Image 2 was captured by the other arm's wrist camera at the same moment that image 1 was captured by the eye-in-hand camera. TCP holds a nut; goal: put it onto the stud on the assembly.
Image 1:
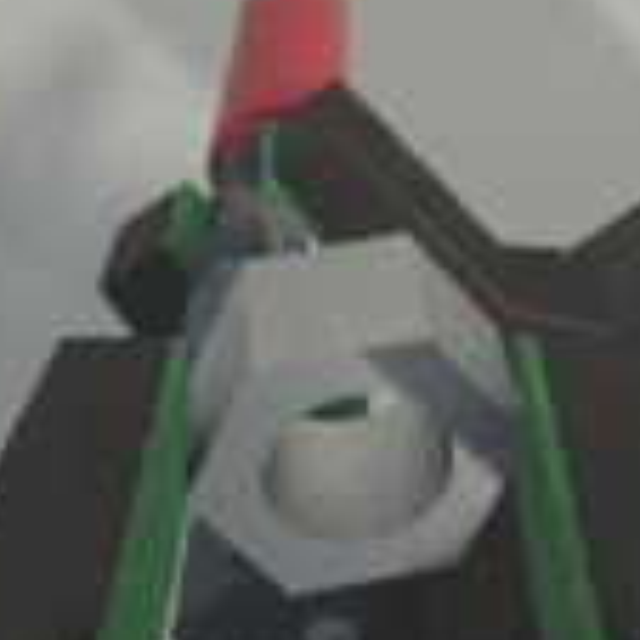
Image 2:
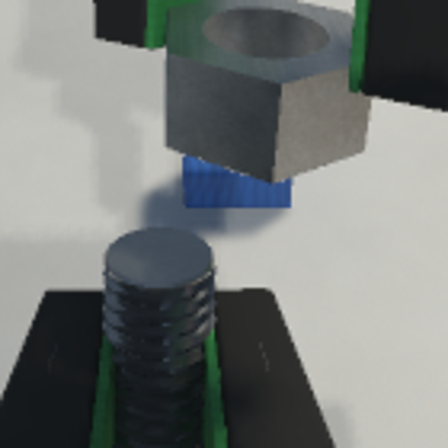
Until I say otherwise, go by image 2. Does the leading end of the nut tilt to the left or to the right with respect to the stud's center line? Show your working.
Leading end at (258, 122)
10 mm back along its center line: (265, 33)
If it were straight, that would be at (260, 27)
The difference has a component of 3.6 px to the right
At about 10.11 px/mm, that's 3.6 / 10.11 = 0.4 mm
Its back end leans asin(0.4 / 10) = 2° that way, so its leading end points to the left
Final answer: Left
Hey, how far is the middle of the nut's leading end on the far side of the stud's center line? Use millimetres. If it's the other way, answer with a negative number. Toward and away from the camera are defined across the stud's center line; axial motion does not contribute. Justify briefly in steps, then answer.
Image 2: leading end at (258, 122), stud at (159, 253)
Image 1: leading end at (341, 354), stud at (256, 326)
Let g be the gap along the axis, d the offset away from image 2's camera, and s the offset to the right in image 2
s ≈ 9.9 mm
In image 2 it looks 12.7 mm out along the axis: 0.86 g + 0.5 d - 0.03 s = 12.7
In image 1 it looks 1.3 mm out along the axis: 0.58 g - 0.63 d - 0.52 s = 1.3
Solving: g = 13.7 mm, d = 2.4 mm
Final answer: +2.4
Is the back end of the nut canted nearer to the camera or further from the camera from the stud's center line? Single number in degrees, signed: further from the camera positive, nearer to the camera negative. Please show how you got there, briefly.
If it were straight, the nut would be seen about 69° from end-on
It's seen about 60° from end-on
Its back end leans 69 - 60 = 9° nearer to the camera, so its leading end points further from the camera
Final answer: -9
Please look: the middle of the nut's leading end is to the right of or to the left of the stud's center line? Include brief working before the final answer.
Leading end at (258, 122), stud at (159, 253)
Gap along the axis ≈ 13.7 mm
Pushed straight on, it lands at (254, 245)
Its miss has a component of 94.8 px to the right
Scale that way ≈ 9.55 px/mm
Offset = 94.8 / 9.55 = 9.9 mm
Final answer: Right
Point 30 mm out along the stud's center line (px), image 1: (220, 633)
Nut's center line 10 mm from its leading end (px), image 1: (358, 468)
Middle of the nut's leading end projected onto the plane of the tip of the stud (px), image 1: (343, 246)
